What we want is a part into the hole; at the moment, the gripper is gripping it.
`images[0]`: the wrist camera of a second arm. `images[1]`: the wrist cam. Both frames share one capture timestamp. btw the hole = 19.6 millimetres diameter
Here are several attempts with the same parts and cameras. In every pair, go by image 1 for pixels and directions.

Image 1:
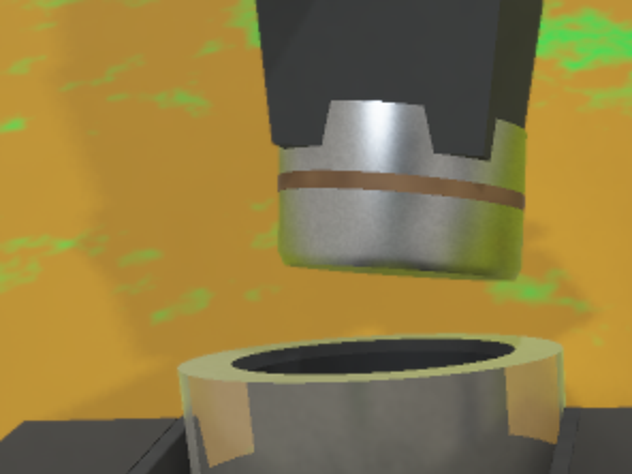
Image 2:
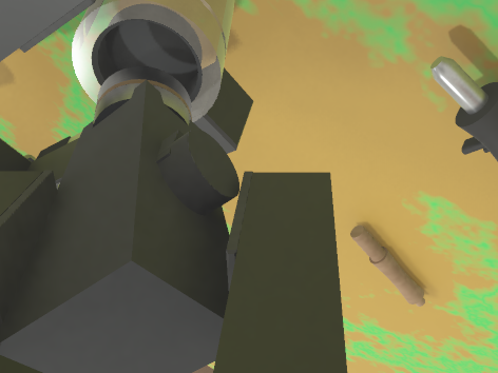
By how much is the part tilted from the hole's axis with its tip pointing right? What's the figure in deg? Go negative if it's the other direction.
-6
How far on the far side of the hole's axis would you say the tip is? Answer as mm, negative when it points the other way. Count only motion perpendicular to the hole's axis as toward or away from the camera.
-3
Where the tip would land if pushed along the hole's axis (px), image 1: [409, 357]

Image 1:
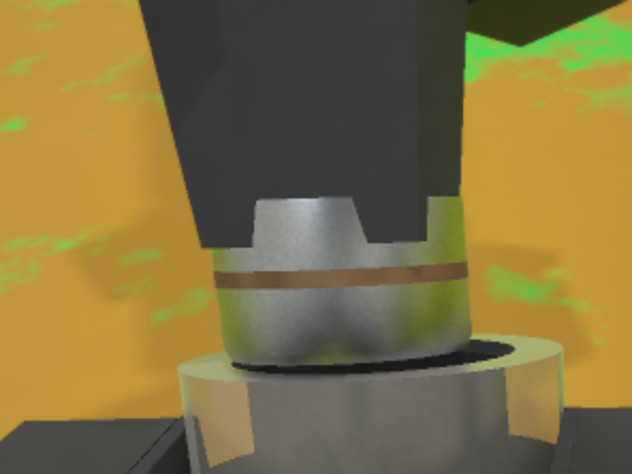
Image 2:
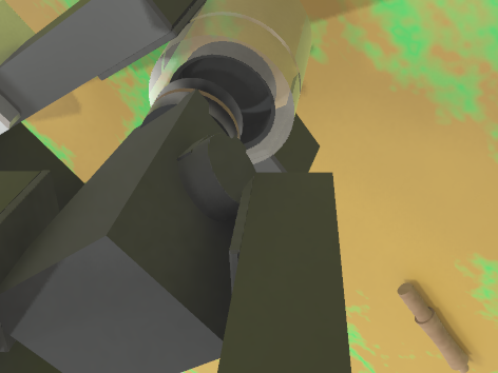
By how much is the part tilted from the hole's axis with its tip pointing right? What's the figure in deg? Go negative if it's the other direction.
0
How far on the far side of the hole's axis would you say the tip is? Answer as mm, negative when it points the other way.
-5
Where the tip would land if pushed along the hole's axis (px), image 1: [352, 363]

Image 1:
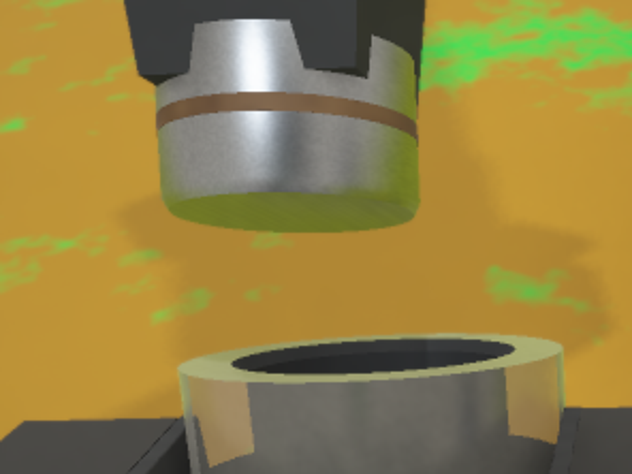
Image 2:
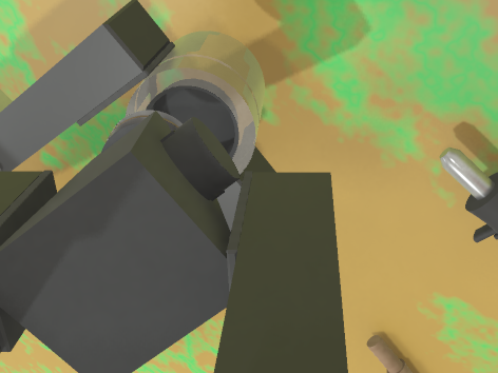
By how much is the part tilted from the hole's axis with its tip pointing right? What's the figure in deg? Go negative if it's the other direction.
-3
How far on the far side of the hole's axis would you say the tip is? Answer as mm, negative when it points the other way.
-4
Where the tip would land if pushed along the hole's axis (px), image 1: [310, 364]

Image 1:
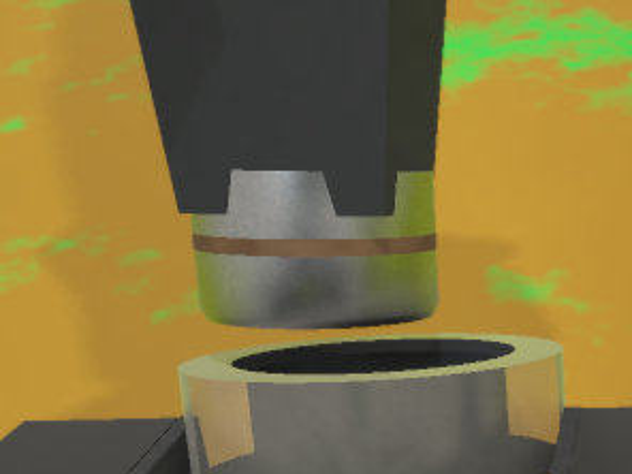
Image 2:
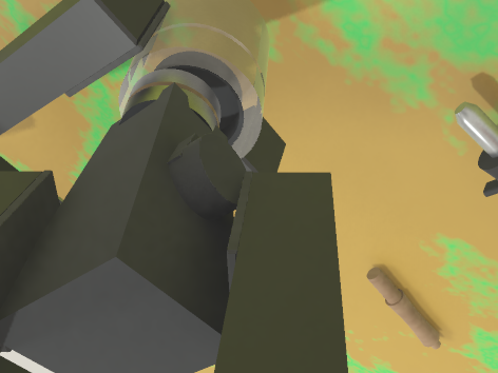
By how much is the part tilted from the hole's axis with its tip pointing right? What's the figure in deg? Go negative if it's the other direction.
-2
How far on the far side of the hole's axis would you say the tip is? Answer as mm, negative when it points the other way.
1
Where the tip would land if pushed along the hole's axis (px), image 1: [326, 355]
